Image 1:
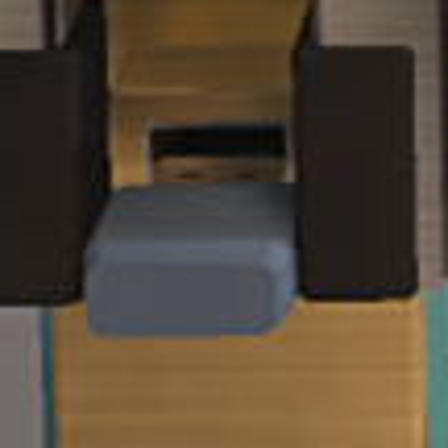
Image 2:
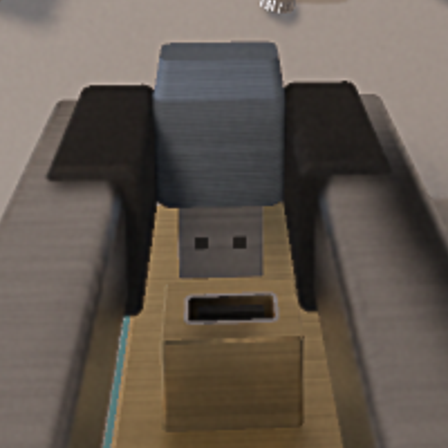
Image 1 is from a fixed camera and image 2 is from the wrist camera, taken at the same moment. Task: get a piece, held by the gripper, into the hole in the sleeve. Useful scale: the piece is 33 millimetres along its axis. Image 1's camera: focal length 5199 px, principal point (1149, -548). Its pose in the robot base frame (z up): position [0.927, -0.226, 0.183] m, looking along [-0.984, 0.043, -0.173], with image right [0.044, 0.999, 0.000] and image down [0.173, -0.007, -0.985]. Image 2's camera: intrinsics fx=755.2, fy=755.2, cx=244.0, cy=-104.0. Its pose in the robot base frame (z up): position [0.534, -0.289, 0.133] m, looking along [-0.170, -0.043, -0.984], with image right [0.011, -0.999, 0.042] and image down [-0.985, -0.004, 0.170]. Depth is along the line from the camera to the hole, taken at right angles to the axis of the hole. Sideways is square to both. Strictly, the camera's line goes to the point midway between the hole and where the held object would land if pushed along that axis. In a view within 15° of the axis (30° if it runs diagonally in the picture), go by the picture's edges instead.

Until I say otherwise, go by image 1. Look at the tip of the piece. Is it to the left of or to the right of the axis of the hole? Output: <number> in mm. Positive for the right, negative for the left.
2
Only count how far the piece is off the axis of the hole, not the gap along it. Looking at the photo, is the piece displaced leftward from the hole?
No
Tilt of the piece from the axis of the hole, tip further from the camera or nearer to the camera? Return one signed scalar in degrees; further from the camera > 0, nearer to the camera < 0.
0
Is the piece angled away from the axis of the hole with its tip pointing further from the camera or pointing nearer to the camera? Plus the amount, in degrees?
0°
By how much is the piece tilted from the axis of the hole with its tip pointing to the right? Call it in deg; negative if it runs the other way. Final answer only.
0
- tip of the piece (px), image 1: (226, 180)
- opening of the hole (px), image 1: (218, 153)
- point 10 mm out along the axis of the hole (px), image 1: (205, 186)
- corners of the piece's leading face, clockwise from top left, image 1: (160, 157), (291, 155), (292, 202), (162, 204)
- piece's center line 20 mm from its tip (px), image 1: (200, 250)
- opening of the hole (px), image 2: (231, 308)
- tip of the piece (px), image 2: (220, 268)
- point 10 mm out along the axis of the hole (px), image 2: (231, 246)
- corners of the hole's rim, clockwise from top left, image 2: (188, 297), (272, 294), (275, 319), (187, 322)
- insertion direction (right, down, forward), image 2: [0.00, 0.99, 0.17]
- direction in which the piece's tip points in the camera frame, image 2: [0.00, 0.99, 0.17]
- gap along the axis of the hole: 6 mm
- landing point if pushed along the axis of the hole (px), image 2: (221, 304)
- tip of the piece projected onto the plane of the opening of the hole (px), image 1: (234, 160)
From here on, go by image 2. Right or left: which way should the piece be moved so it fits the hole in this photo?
right
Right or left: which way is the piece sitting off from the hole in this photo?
left
